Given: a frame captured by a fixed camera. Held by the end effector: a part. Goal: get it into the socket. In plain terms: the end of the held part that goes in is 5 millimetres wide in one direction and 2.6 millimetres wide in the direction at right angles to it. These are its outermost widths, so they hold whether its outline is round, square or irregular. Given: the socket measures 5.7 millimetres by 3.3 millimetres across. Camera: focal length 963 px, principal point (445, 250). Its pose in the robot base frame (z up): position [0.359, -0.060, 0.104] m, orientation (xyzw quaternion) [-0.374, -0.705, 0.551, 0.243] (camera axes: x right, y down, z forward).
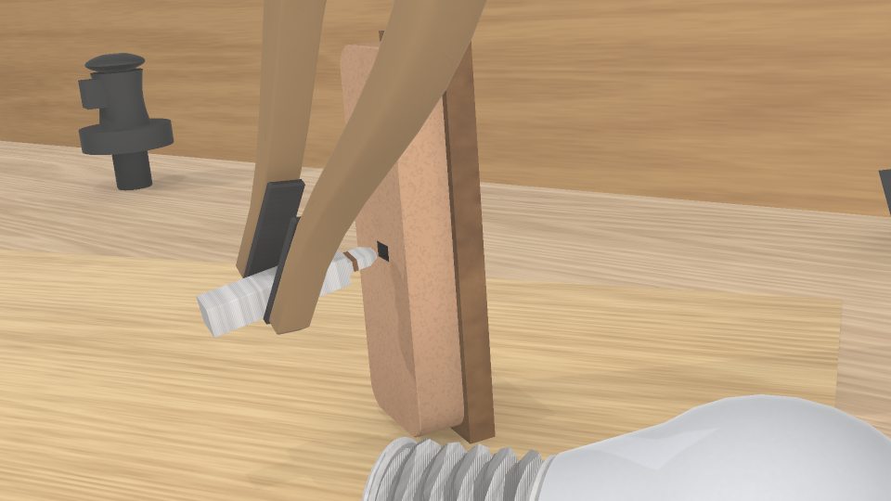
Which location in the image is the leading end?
(373, 252)
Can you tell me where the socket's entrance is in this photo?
(382, 251)
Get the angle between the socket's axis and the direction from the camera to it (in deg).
69
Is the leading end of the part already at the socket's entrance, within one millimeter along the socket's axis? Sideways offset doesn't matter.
No
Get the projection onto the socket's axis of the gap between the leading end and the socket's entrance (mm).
3.7
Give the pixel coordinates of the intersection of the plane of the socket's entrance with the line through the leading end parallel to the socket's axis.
(389, 249)
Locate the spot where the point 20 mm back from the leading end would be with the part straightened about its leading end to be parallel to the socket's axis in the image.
(286, 270)
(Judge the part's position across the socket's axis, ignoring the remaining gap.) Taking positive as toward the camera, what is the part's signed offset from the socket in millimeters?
+3.9 mm
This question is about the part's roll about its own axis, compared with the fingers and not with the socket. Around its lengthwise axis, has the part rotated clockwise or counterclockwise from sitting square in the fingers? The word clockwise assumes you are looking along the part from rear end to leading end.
Counterclockwise
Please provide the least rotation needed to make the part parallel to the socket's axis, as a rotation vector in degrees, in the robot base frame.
[-4, -8, 0]
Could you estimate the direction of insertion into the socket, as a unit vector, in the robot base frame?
[-0.90, 0.44, 0.00]
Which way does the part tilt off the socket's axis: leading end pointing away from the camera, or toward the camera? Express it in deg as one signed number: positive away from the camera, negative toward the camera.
-3
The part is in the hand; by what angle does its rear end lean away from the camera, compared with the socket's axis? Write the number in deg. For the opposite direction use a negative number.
+3
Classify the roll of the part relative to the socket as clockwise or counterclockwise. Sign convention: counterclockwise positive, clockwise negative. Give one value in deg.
-10
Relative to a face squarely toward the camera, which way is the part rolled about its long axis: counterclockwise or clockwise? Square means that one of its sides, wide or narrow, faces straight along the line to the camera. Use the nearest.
Clockwise
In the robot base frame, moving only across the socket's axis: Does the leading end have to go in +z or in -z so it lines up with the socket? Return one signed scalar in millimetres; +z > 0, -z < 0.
-1.2
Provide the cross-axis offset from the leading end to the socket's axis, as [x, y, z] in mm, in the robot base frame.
[-1.6, -3.3, -1.2]
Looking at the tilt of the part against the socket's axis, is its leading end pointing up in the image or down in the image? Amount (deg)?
9° up
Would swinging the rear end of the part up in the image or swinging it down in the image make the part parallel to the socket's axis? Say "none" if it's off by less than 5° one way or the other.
Up
